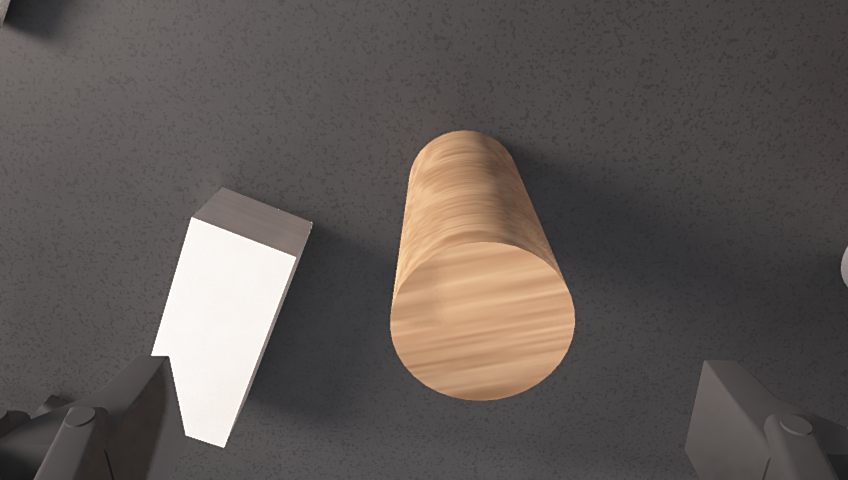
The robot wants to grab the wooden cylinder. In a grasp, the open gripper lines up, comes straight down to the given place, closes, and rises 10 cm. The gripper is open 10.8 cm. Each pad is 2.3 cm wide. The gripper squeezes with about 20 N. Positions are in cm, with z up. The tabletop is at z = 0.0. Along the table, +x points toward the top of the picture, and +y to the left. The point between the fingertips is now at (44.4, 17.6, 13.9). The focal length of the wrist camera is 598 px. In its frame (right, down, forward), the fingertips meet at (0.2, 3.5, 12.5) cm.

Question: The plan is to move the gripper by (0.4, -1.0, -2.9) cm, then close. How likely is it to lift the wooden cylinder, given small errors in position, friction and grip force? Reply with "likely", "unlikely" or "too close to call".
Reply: too close to call
